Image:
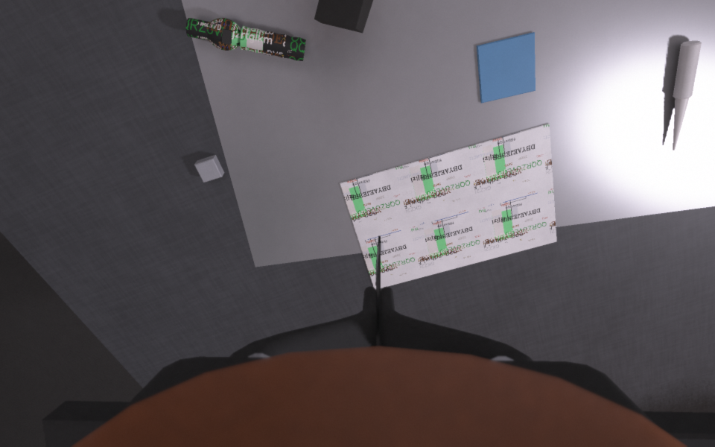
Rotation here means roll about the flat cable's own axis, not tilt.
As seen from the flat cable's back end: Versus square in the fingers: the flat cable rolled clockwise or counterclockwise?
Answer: clockwise
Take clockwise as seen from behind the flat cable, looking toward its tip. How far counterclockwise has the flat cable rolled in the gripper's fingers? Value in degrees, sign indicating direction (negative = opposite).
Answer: -4
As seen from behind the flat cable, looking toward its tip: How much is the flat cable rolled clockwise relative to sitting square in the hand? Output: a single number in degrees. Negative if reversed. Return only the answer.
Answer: 4
